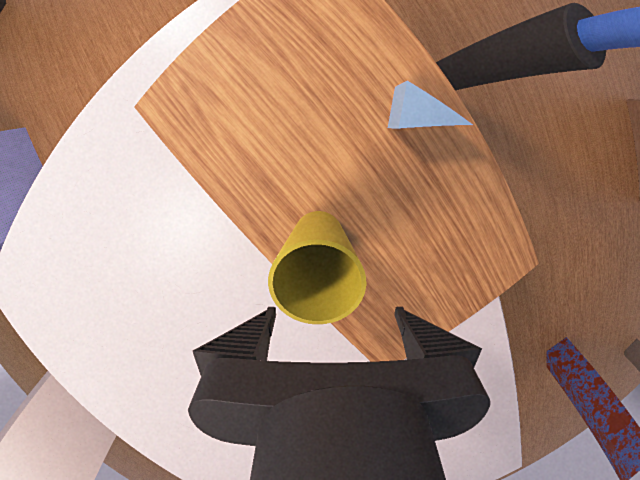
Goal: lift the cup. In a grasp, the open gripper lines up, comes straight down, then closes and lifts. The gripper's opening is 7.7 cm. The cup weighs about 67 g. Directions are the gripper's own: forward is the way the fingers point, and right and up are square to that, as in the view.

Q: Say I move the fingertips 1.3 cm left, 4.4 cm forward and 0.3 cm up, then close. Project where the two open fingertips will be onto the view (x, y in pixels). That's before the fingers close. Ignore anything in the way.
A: (267, 274) and (367, 275)

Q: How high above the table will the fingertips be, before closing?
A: 9.2 cm

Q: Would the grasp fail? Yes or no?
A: No

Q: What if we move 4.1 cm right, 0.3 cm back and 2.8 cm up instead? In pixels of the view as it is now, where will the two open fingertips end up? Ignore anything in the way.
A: (341, 276) and (461, 275)

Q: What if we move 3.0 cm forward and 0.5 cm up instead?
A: (281, 281) and (386, 281)

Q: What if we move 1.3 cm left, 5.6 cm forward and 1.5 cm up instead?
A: (268, 253) and (365, 254)

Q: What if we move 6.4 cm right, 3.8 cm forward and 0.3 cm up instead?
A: (367, 278) and (459, 276)

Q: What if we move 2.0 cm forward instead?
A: (279, 294) and (388, 295)

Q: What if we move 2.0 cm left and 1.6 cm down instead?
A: (249, 329) and (363, 331)

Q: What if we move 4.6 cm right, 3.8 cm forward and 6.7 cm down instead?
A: (339, 348) and (424, 345)

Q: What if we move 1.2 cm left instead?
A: (258, 310) and (376, 311)
